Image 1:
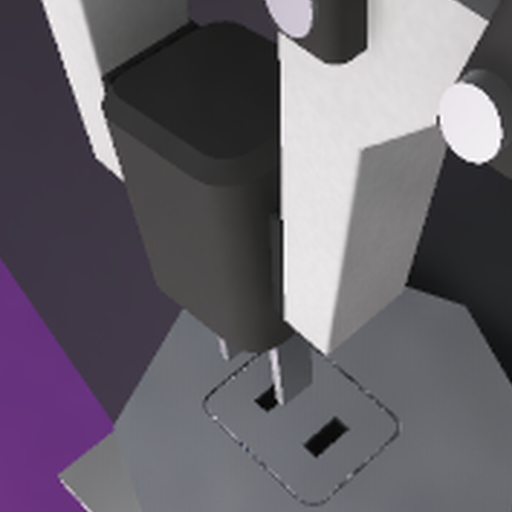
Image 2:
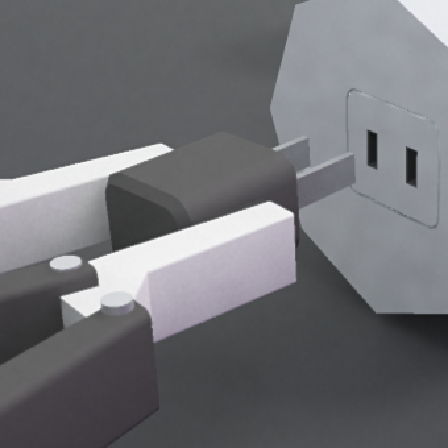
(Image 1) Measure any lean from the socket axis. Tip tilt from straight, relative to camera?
7° toward the camera.

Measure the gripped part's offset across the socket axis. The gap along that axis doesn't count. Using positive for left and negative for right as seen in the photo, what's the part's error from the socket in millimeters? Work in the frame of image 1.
+5 mm

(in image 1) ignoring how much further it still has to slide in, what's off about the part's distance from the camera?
it's too close

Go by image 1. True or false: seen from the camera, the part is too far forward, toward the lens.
True

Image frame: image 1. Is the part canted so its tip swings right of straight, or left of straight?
Right
